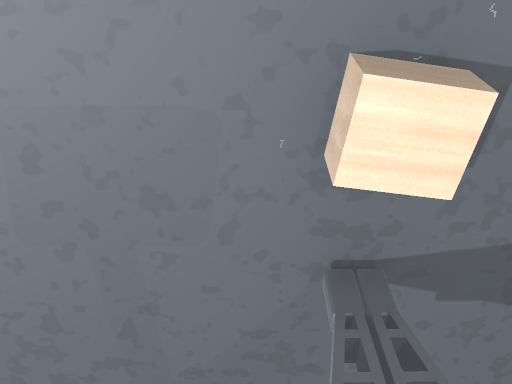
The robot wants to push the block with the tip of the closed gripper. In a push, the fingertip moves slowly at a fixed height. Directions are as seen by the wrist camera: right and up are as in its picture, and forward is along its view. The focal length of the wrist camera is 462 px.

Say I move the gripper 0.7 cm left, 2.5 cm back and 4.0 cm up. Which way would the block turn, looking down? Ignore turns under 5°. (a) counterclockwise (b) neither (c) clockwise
c

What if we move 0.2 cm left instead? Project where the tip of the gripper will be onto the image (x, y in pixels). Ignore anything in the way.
(347, 277)

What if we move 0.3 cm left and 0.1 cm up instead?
(342, 273)
